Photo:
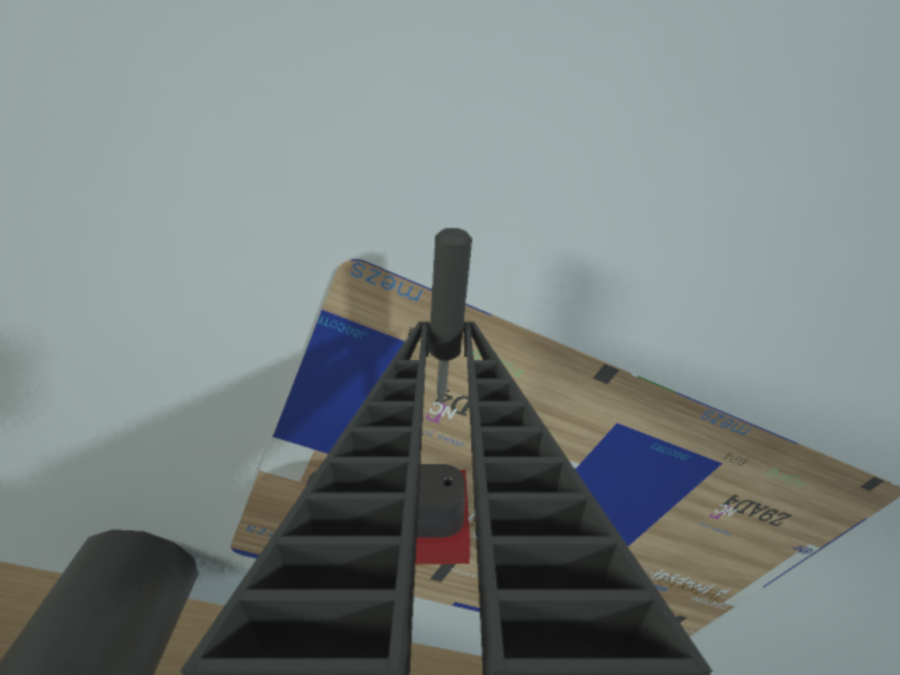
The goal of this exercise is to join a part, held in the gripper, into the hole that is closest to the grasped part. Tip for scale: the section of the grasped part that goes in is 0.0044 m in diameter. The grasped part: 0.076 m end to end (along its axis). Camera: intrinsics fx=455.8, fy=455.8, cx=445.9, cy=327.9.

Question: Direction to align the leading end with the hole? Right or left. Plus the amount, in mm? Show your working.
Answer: Leading end at (440, 403), hole at (447, 481)
Gap along the axis ≈ 53.7 mm
Pushed straight in, it lands at (441, 488)
Its miss has a component of 6.4 px left
Scale that way ≈ 2.05 px/mm
Offset = 6.4 / 2.05 = 3.1 mm
So: right, 3.1 mm

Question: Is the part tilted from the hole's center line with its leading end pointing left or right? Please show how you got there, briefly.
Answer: Leading end at (440, 403)
50 mm back along its center line: (448, 299)
If it were straight, that would be at (439, 299)
The difference has a component of 9.2 px right
At about 2.73 px/mm, that's 9.2 / 2.73 = 3.4 mm
Its tail end leans asin(3.4 / 50) = 4° that way, so its leading end points left
So: left

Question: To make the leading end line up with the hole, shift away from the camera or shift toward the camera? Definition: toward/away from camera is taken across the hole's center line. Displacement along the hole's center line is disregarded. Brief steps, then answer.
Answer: Leading end at (440, 403), hole at (447, 481)
Gap along the axis ≈ 53.7 mm
Pushed straight in, it lands at (441, 488)
Its miss has a component of 6.3 px toward the camera
Scale that way ≈ 1.67 px/mm
Offset = 6.3 / 1.67 = 3.8 mm
So: away
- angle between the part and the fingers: 92 deg
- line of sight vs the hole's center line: 40 deg
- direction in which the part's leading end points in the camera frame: [-0.07, 0.85, 0.53]
